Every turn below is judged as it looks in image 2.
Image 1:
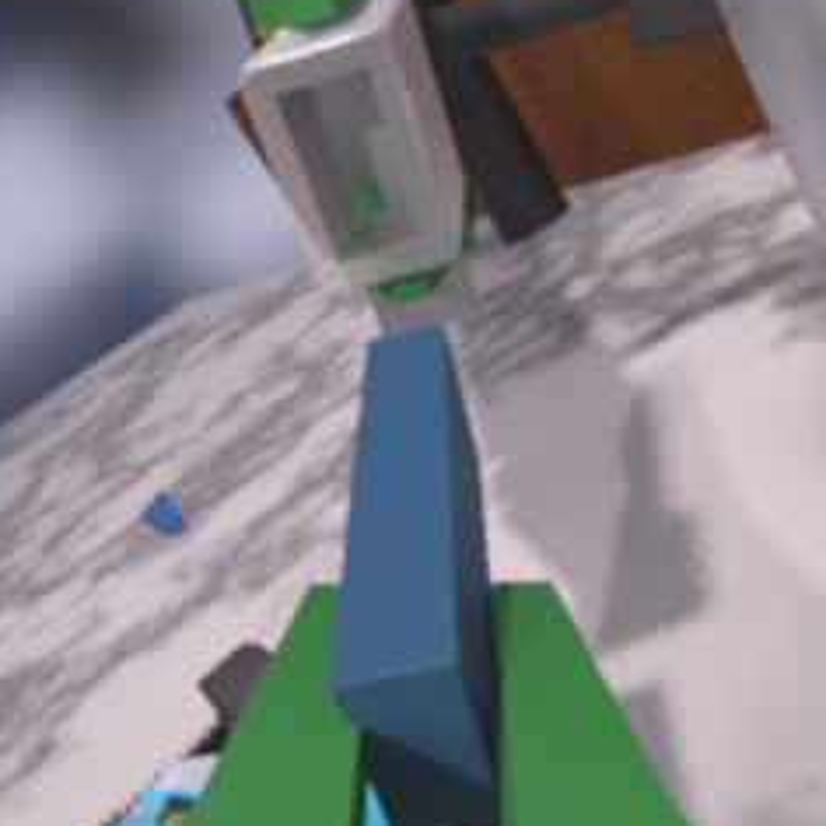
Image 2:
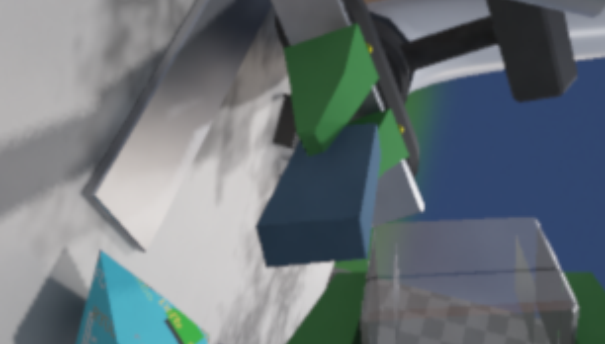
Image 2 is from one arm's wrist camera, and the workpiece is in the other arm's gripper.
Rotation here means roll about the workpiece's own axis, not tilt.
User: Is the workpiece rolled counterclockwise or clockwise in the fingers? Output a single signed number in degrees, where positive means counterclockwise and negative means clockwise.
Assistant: -14
